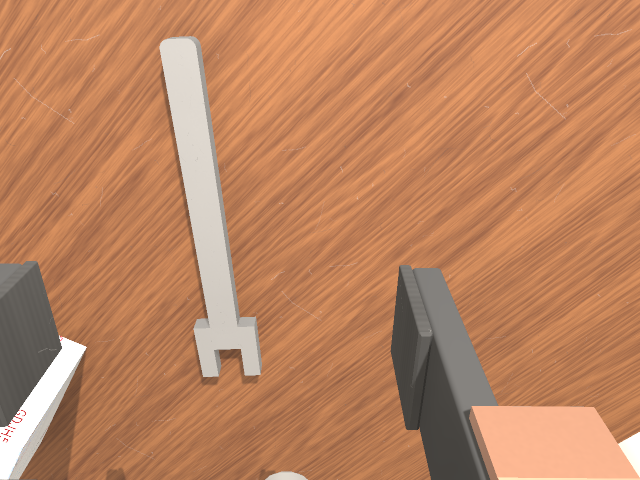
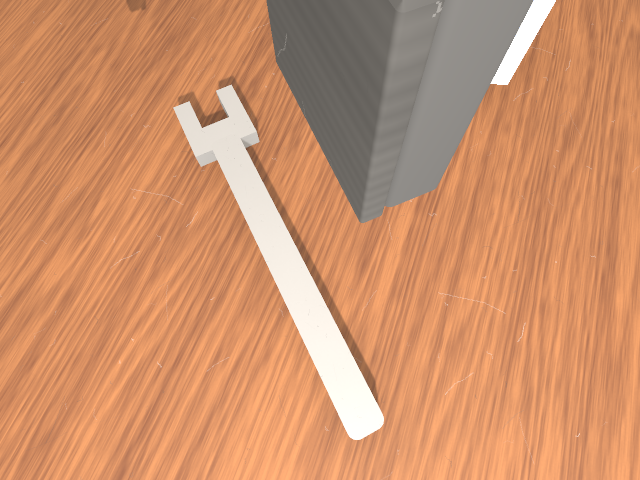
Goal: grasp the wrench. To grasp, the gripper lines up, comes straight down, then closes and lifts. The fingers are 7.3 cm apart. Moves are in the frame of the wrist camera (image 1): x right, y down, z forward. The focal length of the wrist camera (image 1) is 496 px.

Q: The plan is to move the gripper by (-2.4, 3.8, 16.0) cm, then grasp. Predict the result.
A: It's held firmly, and lifts cleanly.

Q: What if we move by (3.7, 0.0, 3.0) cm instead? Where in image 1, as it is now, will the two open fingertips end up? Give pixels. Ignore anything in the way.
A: (246, 291) and (512, 294)

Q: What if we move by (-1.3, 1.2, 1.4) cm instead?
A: (29, 349) and (334, 352)
